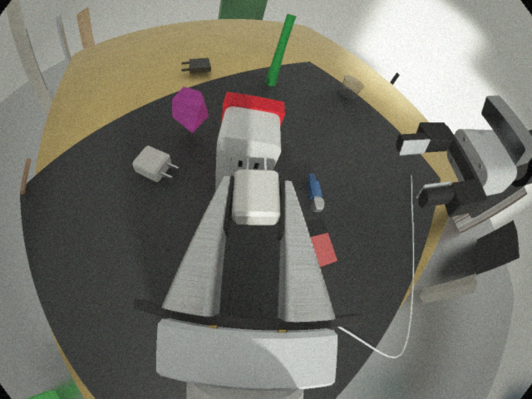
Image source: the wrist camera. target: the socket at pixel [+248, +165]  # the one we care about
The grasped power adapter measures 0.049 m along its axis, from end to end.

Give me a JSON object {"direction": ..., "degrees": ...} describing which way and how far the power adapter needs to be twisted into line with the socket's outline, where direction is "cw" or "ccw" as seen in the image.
{"direction": "cw", "degrees": 8}
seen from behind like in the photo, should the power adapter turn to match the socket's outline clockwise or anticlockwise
clockwise
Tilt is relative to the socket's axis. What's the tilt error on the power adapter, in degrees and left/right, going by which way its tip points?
2° left
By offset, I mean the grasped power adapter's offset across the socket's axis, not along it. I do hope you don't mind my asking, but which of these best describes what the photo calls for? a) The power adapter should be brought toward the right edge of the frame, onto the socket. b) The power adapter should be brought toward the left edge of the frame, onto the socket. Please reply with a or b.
b
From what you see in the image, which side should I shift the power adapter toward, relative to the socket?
The left
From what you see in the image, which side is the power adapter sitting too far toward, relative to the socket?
The right
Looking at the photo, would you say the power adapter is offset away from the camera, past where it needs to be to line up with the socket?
No
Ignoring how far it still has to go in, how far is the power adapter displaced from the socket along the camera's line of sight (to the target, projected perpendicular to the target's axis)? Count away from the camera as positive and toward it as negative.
-9 mm
